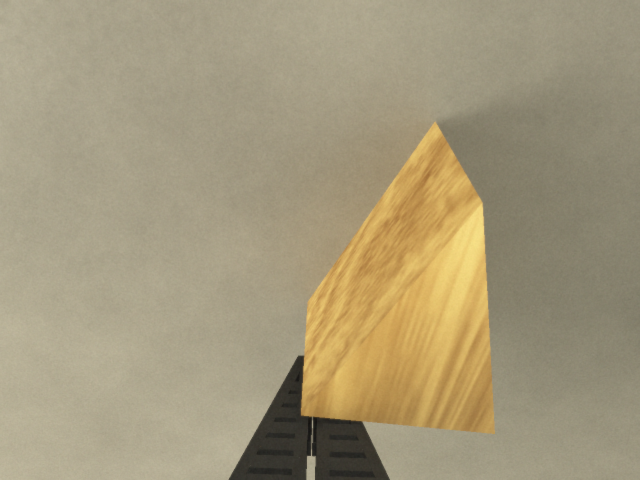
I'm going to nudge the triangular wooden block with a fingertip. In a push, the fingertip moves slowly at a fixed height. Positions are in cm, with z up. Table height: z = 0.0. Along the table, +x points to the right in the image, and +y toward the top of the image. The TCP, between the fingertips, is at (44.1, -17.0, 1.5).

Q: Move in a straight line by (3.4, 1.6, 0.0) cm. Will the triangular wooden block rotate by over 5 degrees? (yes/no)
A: yes

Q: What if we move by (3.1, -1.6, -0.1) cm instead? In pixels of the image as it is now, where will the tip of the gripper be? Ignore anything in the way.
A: (412, 394)

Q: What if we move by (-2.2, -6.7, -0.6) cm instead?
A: (261, 466)

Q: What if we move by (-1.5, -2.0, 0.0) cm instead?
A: (269, 403)
